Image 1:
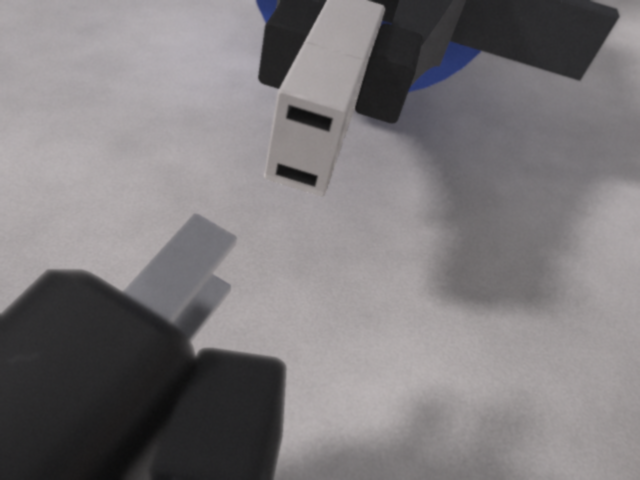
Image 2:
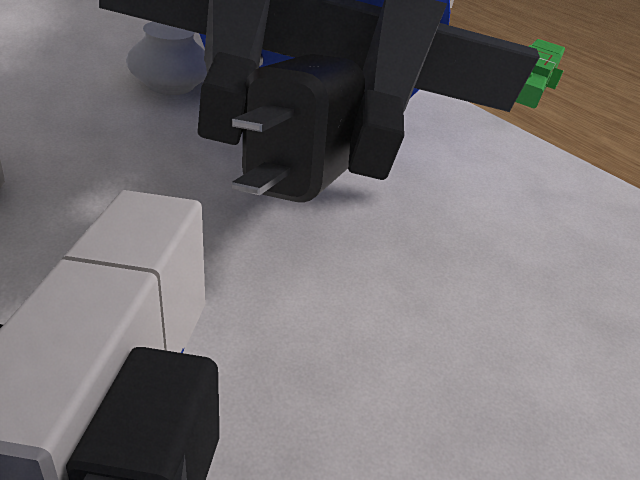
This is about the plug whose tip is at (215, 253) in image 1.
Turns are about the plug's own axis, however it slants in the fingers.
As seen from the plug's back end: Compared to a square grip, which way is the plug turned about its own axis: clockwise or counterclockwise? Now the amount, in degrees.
clockwise, 10 degrees
